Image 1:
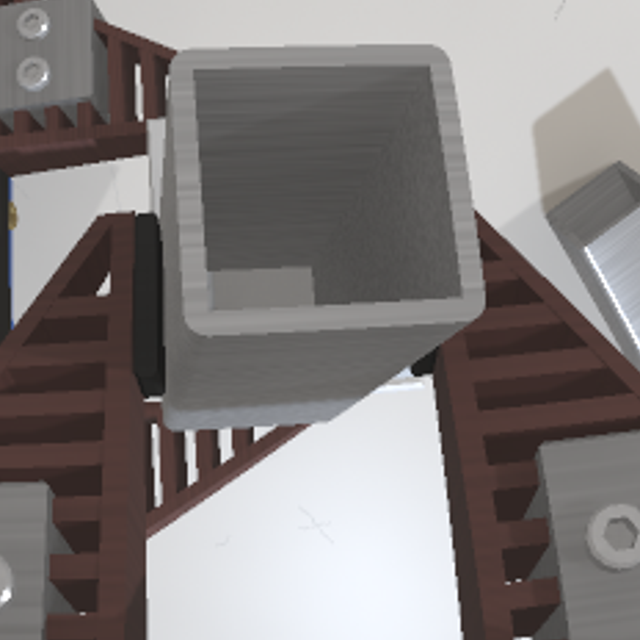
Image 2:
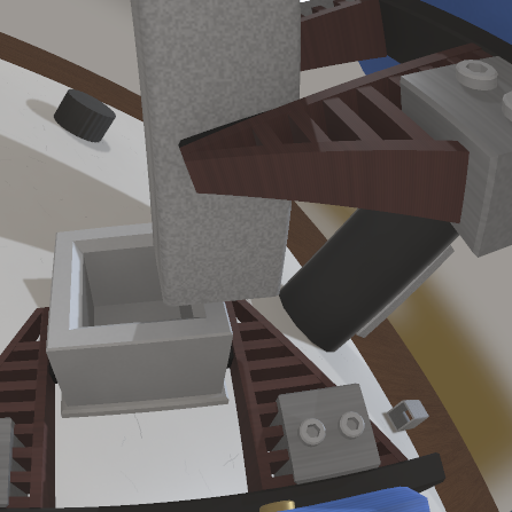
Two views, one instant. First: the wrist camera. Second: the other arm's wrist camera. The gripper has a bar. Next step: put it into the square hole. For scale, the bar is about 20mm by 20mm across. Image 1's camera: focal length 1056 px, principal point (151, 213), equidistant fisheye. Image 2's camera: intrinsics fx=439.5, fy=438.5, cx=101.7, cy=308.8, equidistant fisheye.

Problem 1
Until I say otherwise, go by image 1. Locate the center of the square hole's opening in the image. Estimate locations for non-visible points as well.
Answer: (284, 230)
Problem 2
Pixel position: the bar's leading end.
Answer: (245, 340)
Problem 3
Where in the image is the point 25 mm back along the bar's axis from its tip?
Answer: (273, 287)
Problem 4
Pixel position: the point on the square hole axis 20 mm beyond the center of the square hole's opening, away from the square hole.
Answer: (281, 176)
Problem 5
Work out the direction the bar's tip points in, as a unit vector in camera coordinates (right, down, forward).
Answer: [-0.01, 0.31, 0.95]
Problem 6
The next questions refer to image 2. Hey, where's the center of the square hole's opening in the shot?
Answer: (133, 275)
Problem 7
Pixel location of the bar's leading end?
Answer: (212, 266)
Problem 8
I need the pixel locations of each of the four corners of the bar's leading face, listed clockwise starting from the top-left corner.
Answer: (152, 242), (250, 234), (281, 295), (164, 307)
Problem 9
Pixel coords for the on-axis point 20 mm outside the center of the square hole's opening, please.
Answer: (124, 191)
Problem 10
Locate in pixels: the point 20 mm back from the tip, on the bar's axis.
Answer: (213, 162)
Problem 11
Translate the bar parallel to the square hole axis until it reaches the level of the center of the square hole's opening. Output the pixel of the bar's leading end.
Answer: (210, 288)
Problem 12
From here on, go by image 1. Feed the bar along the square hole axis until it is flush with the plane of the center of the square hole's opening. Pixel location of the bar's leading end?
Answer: (248, 349)
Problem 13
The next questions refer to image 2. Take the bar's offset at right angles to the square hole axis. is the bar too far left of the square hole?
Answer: no
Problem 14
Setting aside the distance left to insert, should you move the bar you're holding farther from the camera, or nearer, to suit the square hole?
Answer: Farther
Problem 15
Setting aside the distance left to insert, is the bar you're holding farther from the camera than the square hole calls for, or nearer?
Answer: Nearer
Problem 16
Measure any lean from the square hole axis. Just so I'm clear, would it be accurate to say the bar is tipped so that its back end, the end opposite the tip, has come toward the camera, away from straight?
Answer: No
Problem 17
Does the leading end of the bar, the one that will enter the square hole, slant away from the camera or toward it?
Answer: toward
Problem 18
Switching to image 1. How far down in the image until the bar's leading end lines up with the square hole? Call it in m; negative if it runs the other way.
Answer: -0.0147
